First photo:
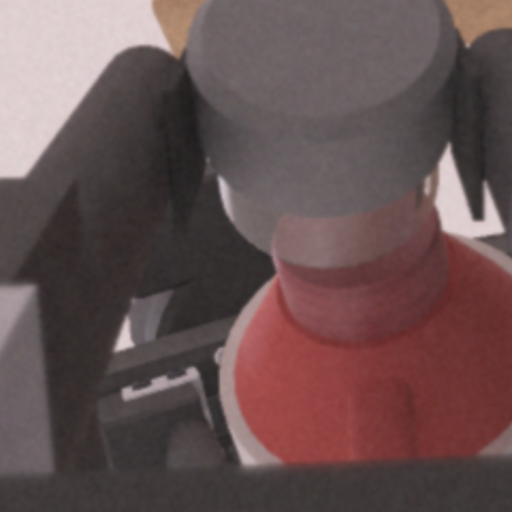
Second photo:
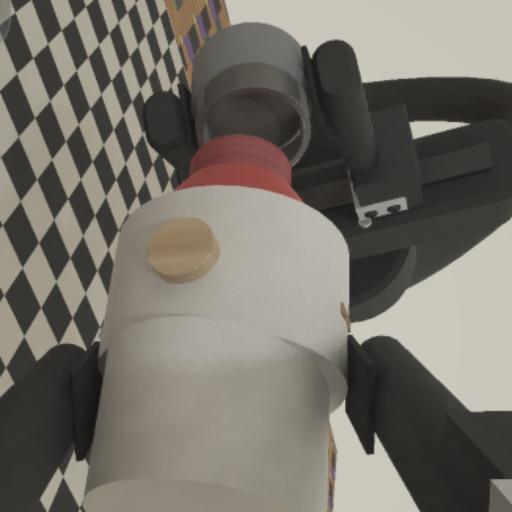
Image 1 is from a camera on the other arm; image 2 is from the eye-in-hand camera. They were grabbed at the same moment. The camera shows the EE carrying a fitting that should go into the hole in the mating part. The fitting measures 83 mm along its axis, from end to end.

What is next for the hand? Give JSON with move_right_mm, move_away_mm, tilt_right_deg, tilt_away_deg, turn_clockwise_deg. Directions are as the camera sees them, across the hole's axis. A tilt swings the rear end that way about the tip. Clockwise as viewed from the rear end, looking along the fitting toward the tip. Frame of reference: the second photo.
{"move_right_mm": 3.2, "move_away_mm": 0.9, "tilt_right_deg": 6, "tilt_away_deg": -12, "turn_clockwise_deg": 0}
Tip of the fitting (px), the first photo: [354, 227]
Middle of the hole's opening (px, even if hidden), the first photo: [329, 178]
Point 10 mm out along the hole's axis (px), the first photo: [332, 226]
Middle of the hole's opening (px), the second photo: [253, 136]
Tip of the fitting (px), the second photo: [241, 167]
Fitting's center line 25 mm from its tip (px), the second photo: [232, 259]
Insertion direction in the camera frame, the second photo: [0.00, -0.77, 0.64]
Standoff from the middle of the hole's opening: 13 mm
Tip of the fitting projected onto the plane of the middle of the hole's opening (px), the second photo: [240, 133]
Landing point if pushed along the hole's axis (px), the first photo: [351, 167]
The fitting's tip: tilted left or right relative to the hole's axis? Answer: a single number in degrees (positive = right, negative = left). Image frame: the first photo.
-8.7
